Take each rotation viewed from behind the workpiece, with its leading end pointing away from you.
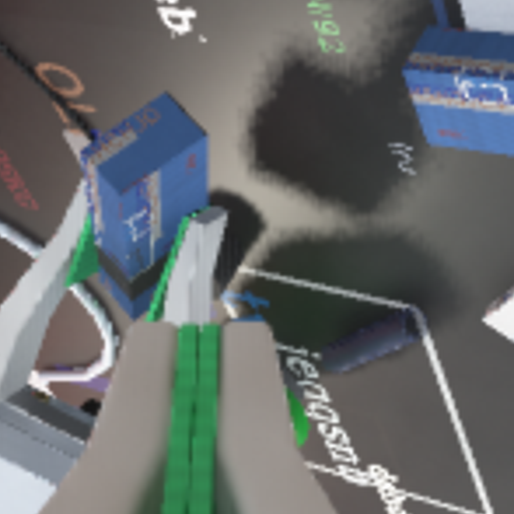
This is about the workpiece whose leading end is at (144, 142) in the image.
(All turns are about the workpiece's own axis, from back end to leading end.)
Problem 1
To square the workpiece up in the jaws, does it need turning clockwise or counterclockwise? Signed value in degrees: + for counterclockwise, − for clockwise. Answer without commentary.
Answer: -22
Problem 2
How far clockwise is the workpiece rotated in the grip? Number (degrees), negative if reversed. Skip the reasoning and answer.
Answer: -22
